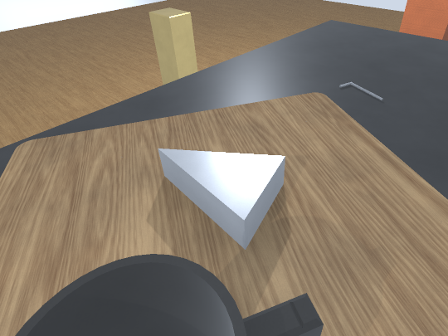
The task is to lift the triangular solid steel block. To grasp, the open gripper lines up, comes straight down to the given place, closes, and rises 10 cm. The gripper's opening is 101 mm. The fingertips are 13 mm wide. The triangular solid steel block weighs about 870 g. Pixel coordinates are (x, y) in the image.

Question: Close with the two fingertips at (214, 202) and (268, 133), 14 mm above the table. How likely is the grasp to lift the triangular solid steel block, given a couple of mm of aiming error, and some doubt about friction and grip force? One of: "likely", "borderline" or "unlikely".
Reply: unlikely
